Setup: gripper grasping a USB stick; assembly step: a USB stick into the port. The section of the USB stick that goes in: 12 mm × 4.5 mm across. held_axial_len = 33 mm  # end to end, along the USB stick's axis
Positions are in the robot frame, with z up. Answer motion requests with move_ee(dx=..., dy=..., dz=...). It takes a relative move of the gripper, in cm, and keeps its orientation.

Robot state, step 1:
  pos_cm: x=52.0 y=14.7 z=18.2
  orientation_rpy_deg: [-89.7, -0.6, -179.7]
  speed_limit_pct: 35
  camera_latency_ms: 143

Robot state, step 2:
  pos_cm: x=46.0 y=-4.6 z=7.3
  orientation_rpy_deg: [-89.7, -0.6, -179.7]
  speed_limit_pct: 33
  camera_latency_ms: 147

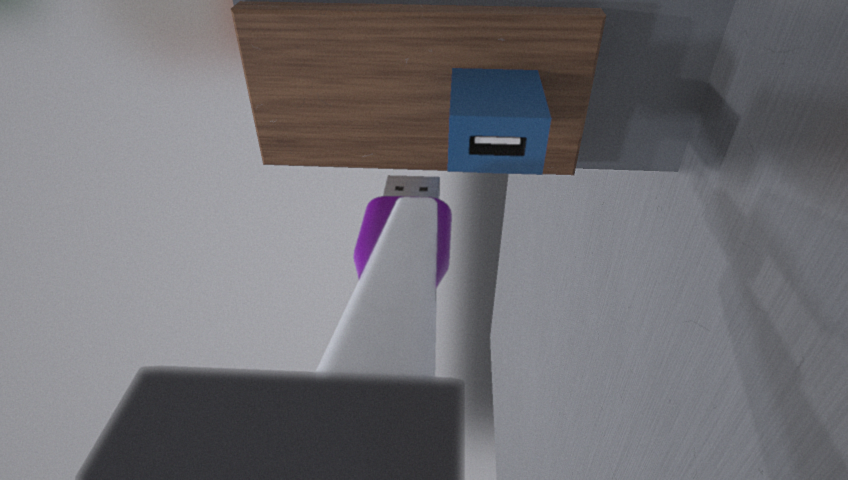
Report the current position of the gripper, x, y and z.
x=46.0 y=-4.6 z=7.3
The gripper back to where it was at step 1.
move_ee(dx=6.0, dy=19.3, dz=10.9)
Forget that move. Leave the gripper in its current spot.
move_ee(dx=0.0, dy=0.0, dz=0.0)
